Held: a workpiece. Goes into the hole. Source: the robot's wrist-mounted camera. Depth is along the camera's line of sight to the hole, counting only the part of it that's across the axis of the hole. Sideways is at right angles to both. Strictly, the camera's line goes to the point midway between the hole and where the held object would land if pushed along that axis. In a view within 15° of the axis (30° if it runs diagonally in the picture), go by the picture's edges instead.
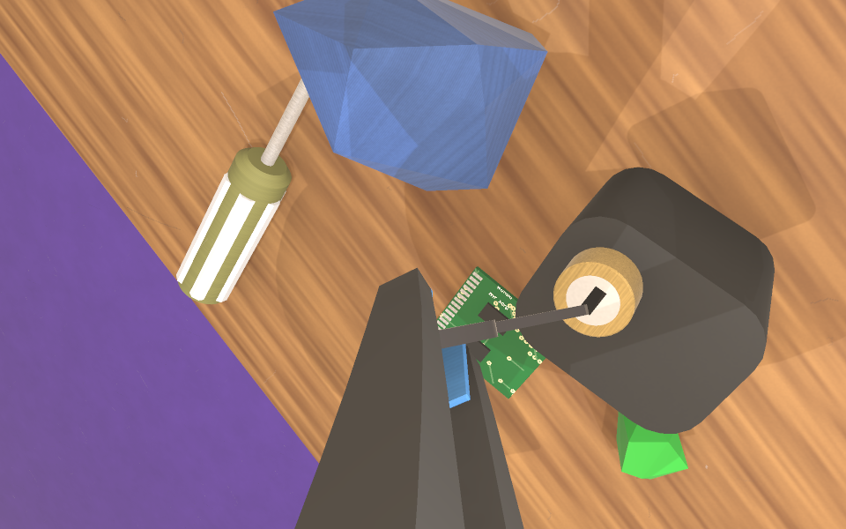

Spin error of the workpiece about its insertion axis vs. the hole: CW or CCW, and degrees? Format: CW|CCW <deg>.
CW 34.1
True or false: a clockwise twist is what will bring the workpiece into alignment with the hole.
False
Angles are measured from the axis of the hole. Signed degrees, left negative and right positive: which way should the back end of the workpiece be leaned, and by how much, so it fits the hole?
+31.2°
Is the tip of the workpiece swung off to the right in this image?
Yes.
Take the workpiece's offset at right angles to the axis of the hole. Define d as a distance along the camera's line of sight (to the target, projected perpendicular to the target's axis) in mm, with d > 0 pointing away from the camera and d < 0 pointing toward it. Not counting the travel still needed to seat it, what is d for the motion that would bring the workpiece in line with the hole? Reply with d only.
-1.6
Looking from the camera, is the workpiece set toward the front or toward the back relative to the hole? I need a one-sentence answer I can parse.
It is set toward the back.
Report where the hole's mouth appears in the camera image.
[592, 300]
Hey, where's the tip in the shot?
[584, 309]
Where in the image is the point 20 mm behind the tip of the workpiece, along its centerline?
[517, 323]
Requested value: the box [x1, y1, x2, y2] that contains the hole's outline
[578, 285, 606, 315]
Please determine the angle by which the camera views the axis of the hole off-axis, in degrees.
27.9
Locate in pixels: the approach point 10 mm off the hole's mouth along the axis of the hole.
[581, 319]
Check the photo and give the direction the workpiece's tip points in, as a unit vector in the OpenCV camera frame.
[0.83, -0.11, 0.55]
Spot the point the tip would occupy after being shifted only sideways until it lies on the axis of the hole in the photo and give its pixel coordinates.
[589, 305]
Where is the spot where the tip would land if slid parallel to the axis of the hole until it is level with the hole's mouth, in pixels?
[587, 305]
